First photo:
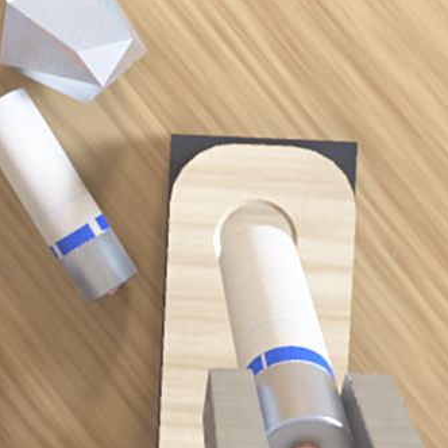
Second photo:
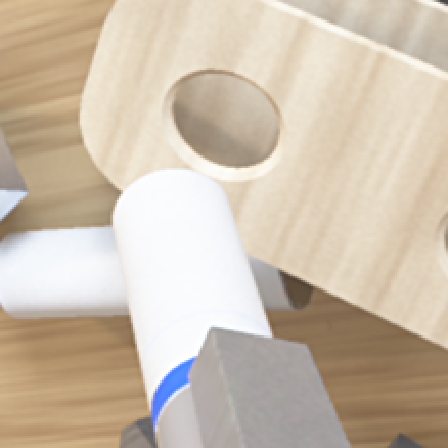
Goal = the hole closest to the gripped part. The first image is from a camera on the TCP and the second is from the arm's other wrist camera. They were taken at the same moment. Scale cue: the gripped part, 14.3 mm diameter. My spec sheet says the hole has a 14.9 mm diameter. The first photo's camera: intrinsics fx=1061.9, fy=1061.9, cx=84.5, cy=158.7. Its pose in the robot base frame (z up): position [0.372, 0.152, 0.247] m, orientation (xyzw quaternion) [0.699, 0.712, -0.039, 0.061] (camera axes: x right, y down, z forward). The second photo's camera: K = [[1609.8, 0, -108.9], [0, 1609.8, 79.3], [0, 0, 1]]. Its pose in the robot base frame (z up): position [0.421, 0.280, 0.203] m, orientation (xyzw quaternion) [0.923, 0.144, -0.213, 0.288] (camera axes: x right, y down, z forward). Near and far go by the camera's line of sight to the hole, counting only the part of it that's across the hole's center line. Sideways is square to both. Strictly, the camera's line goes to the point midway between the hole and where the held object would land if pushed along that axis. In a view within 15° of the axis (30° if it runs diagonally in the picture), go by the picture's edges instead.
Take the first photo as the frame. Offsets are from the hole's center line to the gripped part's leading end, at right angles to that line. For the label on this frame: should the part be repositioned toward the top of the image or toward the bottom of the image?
Top

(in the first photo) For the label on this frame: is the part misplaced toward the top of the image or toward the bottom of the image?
Bottom

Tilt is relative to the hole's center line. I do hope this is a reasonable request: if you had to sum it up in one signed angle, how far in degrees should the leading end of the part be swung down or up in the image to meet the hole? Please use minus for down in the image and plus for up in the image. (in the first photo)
-27°

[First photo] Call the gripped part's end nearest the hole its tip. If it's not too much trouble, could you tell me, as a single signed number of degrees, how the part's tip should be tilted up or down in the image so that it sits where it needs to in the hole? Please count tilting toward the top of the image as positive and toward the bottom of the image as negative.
-27°

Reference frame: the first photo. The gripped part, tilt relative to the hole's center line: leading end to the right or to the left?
Left

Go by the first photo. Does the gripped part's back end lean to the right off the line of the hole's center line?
Yes
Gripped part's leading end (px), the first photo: (256, 257)
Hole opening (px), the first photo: (255, 240)
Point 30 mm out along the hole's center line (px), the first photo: (258, 258)
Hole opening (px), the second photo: (222, 125)
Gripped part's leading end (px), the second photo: (170, 217)
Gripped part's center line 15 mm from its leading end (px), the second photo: (190, 291)
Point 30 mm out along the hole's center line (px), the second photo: (140, 250)
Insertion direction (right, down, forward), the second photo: [0.48, -0.47, 0.74]
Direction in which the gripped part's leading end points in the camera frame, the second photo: [0.00, -0.49, 0.87]
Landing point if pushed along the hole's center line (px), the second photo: (228, 128)
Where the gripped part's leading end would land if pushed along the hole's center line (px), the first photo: (254, 244)

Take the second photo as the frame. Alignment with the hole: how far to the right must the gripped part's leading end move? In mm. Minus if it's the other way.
-1

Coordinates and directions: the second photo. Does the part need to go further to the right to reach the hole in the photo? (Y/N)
N
